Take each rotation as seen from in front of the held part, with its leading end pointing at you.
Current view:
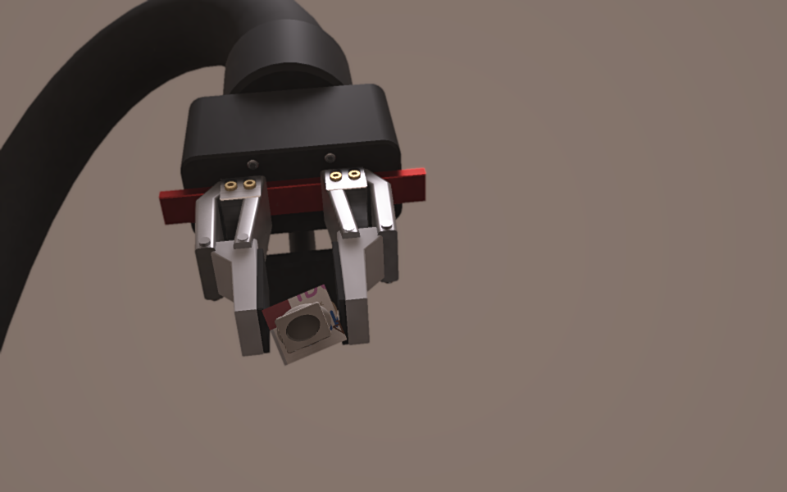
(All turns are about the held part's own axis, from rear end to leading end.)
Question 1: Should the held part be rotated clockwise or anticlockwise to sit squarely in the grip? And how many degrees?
Clockwise, 17 deg
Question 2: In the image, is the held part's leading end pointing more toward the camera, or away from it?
Toward
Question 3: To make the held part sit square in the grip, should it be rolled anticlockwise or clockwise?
Clockwise
